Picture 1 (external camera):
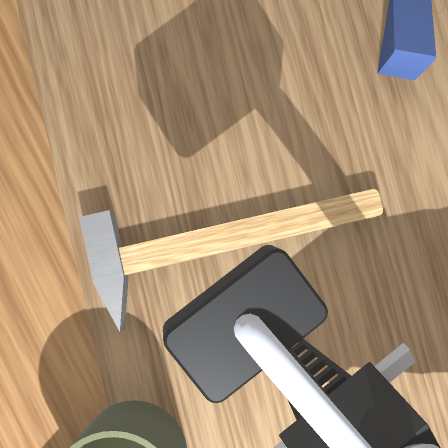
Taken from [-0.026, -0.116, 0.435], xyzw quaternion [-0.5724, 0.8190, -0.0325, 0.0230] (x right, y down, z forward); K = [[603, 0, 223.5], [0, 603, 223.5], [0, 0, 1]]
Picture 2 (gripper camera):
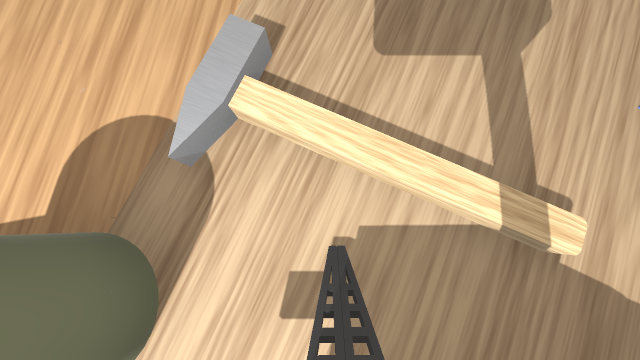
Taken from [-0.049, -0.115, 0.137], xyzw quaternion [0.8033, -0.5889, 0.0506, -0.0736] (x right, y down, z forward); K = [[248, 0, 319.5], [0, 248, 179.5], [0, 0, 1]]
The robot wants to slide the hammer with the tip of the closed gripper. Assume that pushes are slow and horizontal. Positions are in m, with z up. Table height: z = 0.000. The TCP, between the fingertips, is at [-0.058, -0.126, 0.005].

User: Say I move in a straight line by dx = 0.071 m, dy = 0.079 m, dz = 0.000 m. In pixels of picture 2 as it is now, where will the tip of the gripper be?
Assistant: [241, 85]

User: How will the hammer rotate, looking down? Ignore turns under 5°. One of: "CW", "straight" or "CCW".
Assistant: CCW
